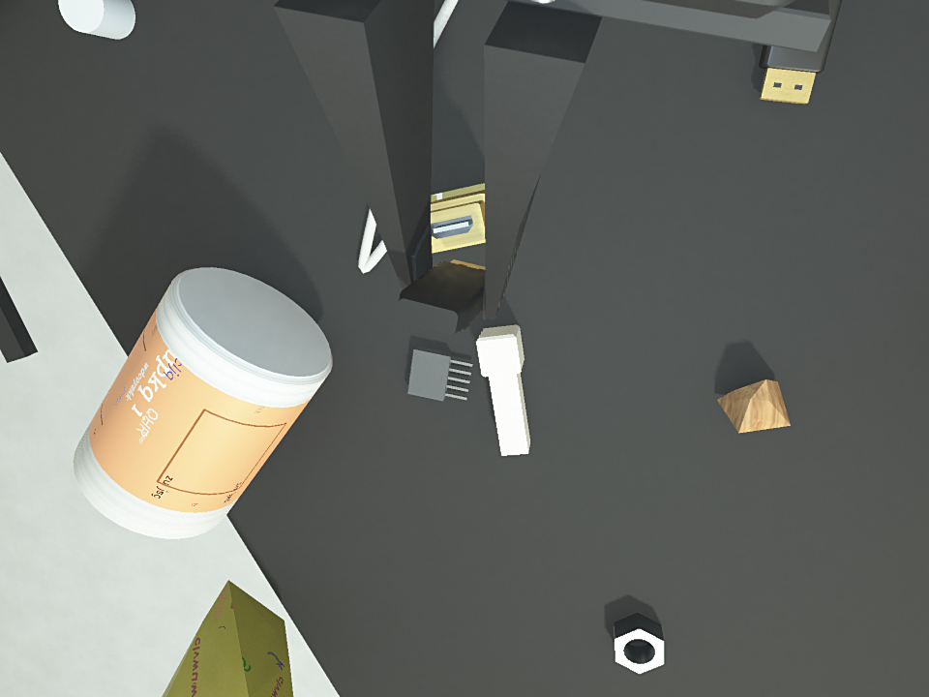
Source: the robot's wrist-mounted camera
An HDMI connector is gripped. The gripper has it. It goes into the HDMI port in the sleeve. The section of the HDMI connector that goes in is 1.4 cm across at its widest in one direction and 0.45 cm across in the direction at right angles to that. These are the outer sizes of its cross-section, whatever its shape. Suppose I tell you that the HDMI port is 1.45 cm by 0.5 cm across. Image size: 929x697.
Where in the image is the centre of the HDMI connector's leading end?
(474, 271)

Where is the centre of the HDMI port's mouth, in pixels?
(450, 227)

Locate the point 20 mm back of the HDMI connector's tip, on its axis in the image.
(457, 287)

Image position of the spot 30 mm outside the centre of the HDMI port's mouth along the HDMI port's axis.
(428, 242)

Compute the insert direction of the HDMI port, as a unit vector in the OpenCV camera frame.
[0.16, -0.30, 0.94]

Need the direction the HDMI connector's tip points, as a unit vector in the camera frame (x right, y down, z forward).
[0.24, -0.33, 0.91]

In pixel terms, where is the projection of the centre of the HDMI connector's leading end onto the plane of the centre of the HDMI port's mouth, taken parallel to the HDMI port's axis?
(476, 269)

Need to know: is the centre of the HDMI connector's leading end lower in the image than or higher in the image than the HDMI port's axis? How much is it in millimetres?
12.5 mm lower

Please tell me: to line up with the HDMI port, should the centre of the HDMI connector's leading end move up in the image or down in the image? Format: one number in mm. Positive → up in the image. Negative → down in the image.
12.5

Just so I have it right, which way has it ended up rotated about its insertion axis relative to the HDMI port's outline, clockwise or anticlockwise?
Clockwise

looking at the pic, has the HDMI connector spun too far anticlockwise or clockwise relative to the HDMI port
clockwise

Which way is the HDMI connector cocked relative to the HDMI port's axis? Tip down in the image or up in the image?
up

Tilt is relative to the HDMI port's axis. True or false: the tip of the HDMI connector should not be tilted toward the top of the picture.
True

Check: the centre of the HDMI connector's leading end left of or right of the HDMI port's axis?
right

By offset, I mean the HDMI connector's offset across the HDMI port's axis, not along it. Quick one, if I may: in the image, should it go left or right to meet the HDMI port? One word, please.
left

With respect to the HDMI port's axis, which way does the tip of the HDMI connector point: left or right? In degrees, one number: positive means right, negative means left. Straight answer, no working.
4

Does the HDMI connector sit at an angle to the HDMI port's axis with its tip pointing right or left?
right
